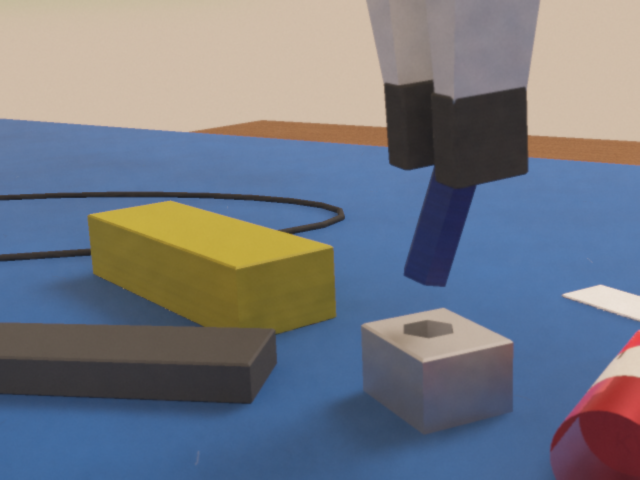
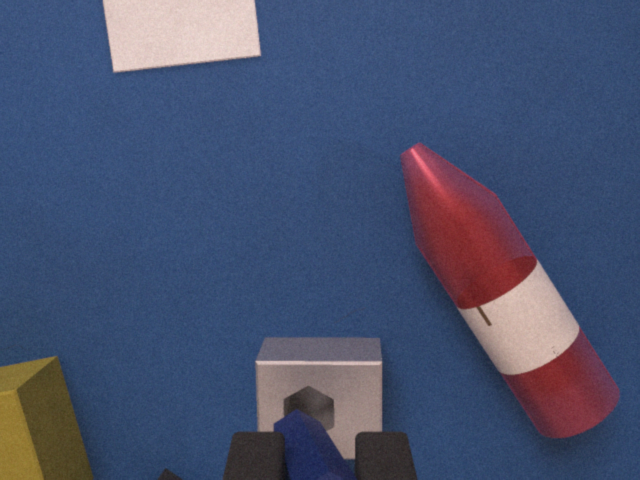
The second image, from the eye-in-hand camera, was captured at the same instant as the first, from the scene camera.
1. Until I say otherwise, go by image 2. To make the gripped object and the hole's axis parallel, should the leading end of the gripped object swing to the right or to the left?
Right

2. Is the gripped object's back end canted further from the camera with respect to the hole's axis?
No

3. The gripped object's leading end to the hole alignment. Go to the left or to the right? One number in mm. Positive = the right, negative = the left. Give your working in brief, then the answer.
Leading end at [297, 436], hole at [308, 413]
Gap along the axis ≈ 13.0 mm
Pushed straight in, it lands at [301, 412]
Its miss has a component of 7.3 px to the left
Scale that way ≈ 4.11 px/mm
Offset = 7.3 / 4.11 = 1.8 mm
Answer: 1.8
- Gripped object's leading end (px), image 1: [424, 277]
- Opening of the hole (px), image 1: [428, 328]
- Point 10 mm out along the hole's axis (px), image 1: [427, 290]
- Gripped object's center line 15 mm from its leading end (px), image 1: [441, 221]
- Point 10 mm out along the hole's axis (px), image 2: [305, 431]
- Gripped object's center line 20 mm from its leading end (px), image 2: [307, 459]
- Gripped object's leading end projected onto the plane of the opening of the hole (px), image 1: [425, 326]

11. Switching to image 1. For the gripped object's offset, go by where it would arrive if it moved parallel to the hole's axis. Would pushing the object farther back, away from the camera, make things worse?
Yes

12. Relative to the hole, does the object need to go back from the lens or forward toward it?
Forward toward the lens, 1.6 mm.
